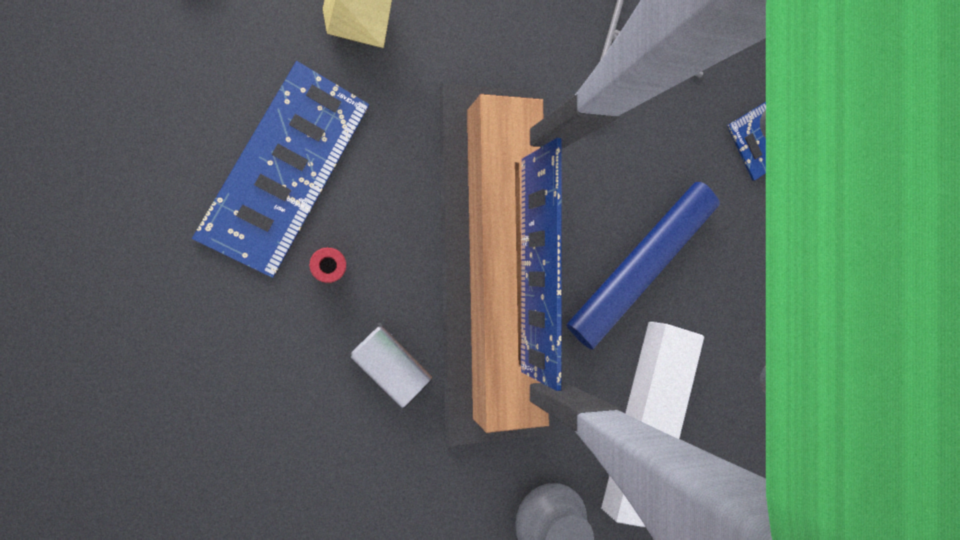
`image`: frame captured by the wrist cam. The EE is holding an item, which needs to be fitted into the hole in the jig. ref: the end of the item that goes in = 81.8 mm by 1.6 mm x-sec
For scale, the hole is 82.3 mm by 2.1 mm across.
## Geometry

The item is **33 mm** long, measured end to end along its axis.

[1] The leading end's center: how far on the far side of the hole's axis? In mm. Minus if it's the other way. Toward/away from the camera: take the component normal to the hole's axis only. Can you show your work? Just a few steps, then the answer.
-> Leading end at (523, 265), hole at (518, 264)
Gap along the axis ≈ 9.2 mm
Pushed straight in, it lands at (514, 265)
Its miss has a component of 4.1 px to the near side
Scale that way ≈ 2.34 px/mm
Offset = 4.1 / 2.34 = 1.8 mm
Answer: -1.8

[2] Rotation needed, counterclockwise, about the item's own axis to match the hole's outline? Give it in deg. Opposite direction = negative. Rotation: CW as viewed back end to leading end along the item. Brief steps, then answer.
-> Across its leading end, its midline runs from (522, 367) to (523, 163)
Matched to the hole, that would run from (524, 367) to (521, 163)
So it's rolled about 1° clockwise
Answer: +1

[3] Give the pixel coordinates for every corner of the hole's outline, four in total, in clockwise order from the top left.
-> (514, 165), (519, 165), (523, 362), (518, 363)

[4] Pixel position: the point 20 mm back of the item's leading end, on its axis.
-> (543, 264)

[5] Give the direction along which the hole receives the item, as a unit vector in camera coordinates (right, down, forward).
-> [-0.28, 0.00, 0.96]

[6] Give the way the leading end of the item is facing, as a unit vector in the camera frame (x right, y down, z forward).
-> [-0.28, 0.00, 0.96]
